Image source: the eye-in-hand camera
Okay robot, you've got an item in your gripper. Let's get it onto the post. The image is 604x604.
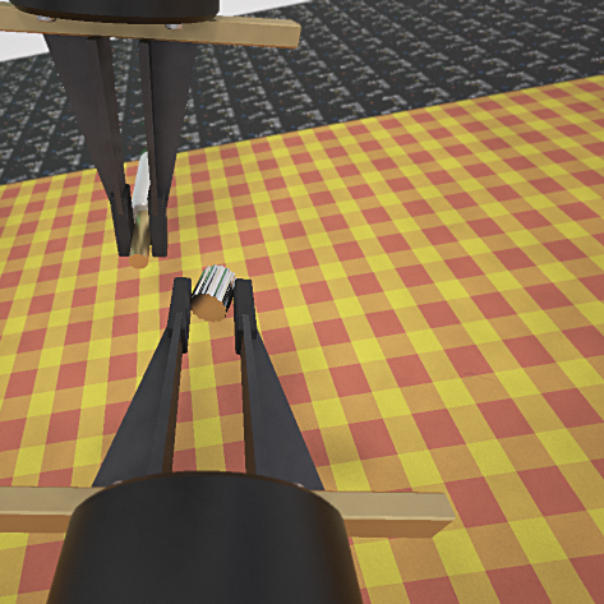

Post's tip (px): [138, 261]
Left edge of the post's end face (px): [128, 261]
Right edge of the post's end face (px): [148, 262]
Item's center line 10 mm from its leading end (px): [212, 295]
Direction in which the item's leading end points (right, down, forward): [0.29, -0.69, 0.66]
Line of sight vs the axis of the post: 41°
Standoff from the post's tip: 5.4 mm
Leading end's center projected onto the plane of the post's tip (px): [219, 271]
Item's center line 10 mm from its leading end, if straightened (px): [221, 296]
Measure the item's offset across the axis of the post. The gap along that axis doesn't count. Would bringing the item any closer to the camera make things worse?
No
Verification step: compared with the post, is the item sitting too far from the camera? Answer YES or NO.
YES
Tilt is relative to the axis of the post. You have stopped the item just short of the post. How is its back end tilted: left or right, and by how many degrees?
Left, 20°
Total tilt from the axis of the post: 20°
